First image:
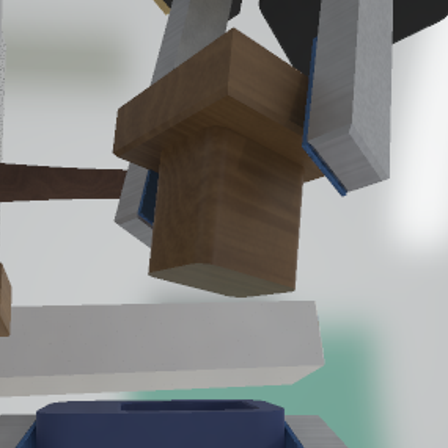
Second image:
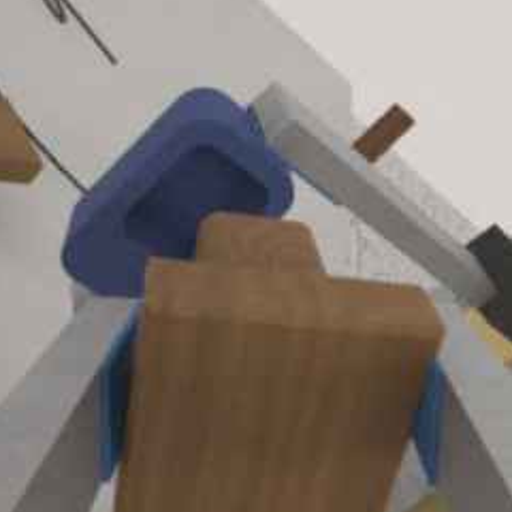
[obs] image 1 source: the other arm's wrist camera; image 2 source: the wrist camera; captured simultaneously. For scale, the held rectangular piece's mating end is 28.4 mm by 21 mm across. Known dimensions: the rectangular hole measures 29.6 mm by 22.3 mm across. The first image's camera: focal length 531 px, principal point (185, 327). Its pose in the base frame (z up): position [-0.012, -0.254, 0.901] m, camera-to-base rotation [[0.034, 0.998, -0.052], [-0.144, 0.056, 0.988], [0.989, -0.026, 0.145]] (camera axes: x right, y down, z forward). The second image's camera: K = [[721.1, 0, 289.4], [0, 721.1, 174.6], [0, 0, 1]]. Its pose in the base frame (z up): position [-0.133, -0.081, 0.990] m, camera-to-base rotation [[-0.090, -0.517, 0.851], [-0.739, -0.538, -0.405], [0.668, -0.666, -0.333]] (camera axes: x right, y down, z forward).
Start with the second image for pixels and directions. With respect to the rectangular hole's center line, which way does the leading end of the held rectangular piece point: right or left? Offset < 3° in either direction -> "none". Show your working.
Leading end at (246, 284)
30 mm back along its center line: (264, 389)
If it were straight, that would be at (258, 407)
The difference has a component of 6.7 px right
At about 6.63 px/mm, that's 6.7 / 6.63 = 1.0 mm
Its rear end leans asin(1.0 / 30) = 2° that way, so its leading end points left
So: none
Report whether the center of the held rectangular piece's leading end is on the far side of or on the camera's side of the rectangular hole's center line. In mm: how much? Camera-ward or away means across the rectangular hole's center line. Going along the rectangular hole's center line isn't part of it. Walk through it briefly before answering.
The second image: leading end at (246, 284), rectangular hole at (195, 212)
The first image: leading end at (222, 282), rectangular hole at (185, 405)
Let g be the gap along the axis, d the offset away from the second image's camera, and s the offset to the right in the second image
s ≈ 9.7 mm
In the second image it looks 13.4 mm out along the axis: 0.54 g + 0.84 d - 0.05 s = 13.4
In the first image it looks 26.6 mm out along the axis: 1.0 g - 0.07 d - 0.06 s = 26.6
Solving: g = 27.1 mm, d = -0.9 mm
So: 0.9 mm to the camera's side
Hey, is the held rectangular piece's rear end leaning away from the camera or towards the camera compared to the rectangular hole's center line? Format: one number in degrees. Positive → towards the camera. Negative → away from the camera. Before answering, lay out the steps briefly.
If it were straight, the held rectangular piece would be seen about 38° from end-on
It's seen about 32° from end-on
Its rear end leans 38 - 32 = 6° towards the camera, so its leading end points away from the camera
So: +6
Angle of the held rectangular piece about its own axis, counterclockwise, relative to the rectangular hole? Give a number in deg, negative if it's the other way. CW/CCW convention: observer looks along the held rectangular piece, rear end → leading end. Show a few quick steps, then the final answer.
Across its leading end, its midline runs from (190, 278) to (300, 289)
Matched to the rectangular hole, that would run from (204, 252) to (286, 313)
So it's rolled about 33° counterclockwise
So: +33
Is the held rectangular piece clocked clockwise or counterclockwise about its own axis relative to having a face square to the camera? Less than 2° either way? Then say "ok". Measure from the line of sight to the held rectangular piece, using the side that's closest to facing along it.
Clockwise
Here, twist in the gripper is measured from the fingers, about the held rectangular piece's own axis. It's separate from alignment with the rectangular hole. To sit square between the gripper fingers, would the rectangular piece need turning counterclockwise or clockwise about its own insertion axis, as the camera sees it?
Counterclockwise
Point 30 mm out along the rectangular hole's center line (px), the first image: (185, 274)
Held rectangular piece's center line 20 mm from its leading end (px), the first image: (230, 195)
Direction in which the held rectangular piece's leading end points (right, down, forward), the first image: [-0.10, 0.99, -0.12]
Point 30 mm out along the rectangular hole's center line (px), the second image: (195, 301)
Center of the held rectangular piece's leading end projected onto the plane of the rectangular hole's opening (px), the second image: (239, 206)
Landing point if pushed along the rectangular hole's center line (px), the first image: (222, 407)
